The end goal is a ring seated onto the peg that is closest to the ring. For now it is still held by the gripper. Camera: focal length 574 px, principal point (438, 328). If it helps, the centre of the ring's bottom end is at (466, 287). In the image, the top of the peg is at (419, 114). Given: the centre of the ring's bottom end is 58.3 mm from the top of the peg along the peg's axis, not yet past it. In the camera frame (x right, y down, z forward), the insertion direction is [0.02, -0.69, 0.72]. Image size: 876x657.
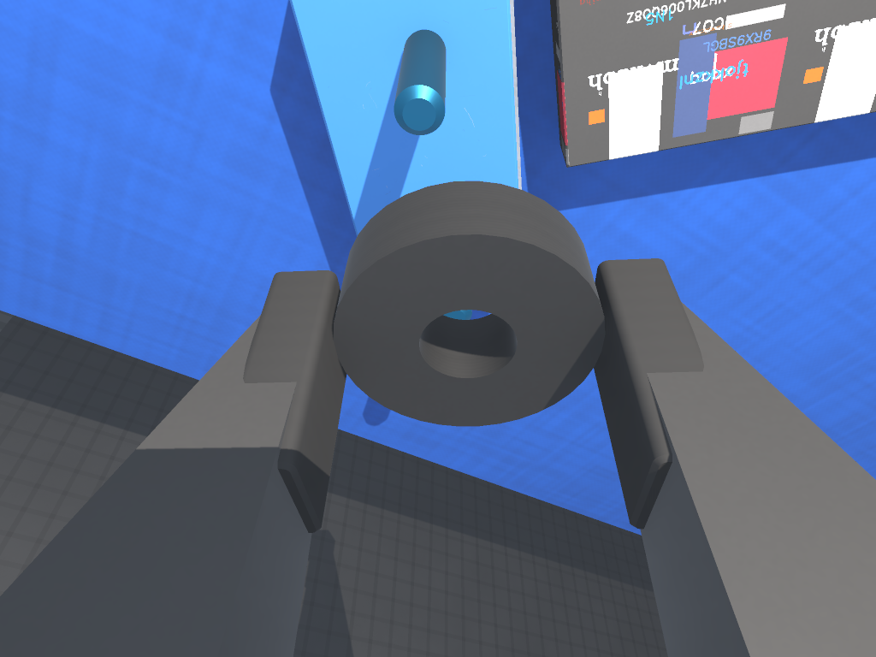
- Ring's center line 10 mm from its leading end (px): (467, 337)
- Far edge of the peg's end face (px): (419, 130)
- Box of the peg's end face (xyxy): [402, 98, 435, 130]
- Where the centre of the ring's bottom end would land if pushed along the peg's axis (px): (461, 113)
